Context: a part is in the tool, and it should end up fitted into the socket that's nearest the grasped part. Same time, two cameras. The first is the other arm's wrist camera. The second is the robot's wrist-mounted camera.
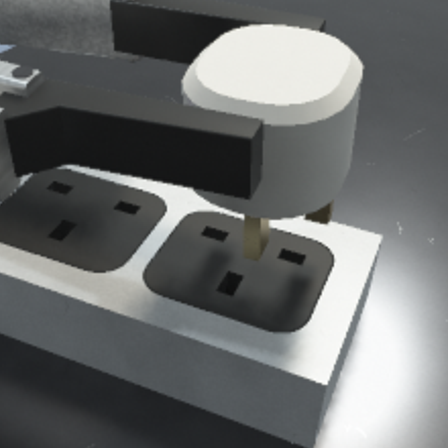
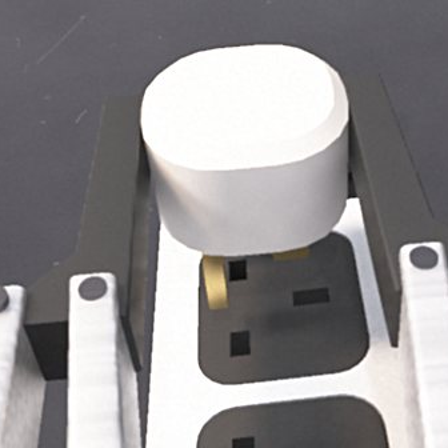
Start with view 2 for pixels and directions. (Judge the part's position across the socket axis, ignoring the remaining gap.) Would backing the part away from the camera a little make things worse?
Yes

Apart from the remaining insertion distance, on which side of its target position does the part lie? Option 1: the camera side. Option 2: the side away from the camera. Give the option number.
2

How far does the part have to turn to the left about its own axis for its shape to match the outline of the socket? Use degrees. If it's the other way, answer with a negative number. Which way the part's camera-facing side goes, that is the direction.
+1

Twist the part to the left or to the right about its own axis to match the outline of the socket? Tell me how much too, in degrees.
1 deg left

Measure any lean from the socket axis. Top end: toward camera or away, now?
toward

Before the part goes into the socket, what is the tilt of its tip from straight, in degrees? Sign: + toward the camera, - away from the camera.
-3°

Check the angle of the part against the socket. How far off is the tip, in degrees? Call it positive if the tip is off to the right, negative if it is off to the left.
-4°

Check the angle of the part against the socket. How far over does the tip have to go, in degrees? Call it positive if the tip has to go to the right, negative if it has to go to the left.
+4°

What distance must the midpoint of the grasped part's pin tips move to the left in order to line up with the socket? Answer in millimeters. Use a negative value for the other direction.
-3
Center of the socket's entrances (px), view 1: [240, 265]
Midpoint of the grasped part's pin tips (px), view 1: [265, 232]
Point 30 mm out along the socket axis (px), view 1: [250, 169]
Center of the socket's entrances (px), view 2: [279, 300]
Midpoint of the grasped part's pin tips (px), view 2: [258, 256]
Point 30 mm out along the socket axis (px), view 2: [262, 207]
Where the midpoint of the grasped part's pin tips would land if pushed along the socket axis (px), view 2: [264, 287]
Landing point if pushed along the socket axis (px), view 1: [261, 263]

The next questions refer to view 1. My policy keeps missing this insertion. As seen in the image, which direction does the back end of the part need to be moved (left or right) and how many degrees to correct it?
Right, 3 degrees

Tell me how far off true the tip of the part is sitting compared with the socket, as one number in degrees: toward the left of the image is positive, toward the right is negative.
-3°

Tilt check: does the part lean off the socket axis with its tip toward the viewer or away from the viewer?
Away
